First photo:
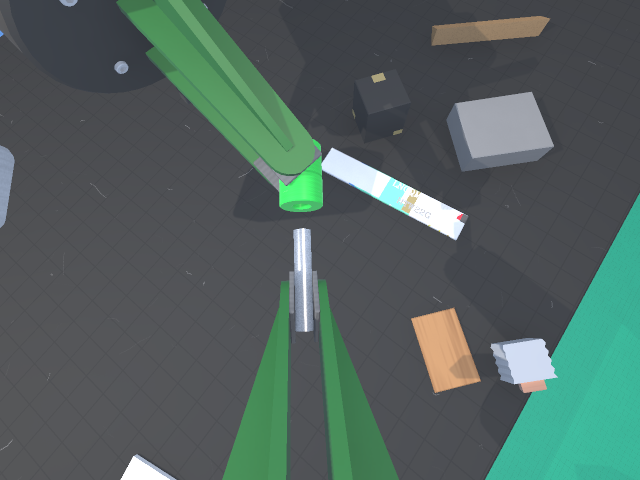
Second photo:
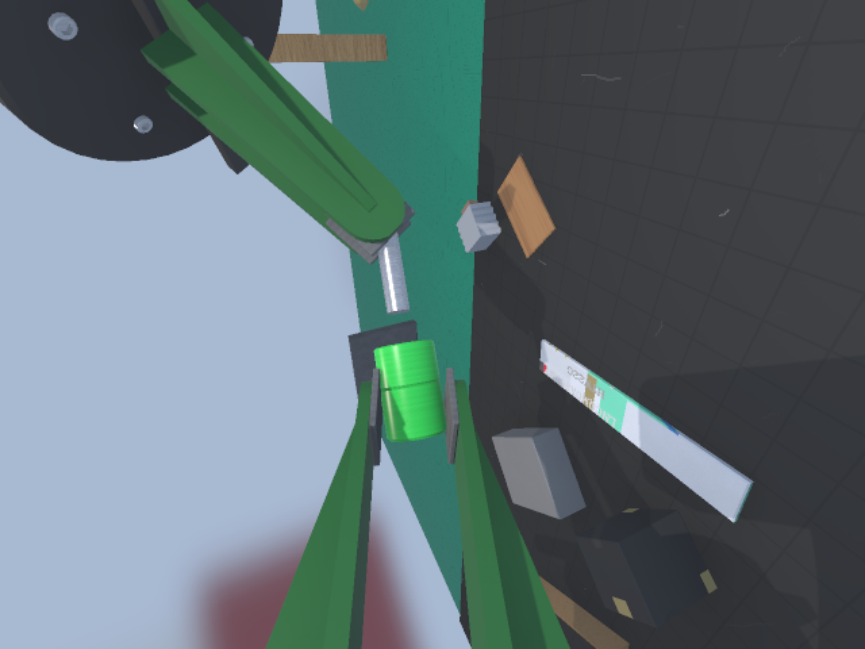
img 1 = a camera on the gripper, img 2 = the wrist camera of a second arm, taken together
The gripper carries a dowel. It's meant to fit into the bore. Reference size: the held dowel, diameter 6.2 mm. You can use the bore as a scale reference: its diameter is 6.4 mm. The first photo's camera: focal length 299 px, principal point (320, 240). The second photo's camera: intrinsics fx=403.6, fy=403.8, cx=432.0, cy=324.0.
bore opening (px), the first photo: (301, 206)
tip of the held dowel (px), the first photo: (302, 230)
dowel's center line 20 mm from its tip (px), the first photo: (303, 285)
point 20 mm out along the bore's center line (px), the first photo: (302, 260)
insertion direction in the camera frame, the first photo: [-0.03, -0.99, 0.17]
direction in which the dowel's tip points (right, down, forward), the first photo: [-0.03, -0.99, 0.17]
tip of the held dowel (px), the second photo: (398, 312)
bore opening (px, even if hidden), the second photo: (403, 344)
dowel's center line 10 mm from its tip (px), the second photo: (392, 276)
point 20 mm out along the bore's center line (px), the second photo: (392, 272)
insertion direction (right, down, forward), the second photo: [0.16, 0.98, -0.11]
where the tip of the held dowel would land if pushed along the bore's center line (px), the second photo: (403, 344)
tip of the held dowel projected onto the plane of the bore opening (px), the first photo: (301, 206)
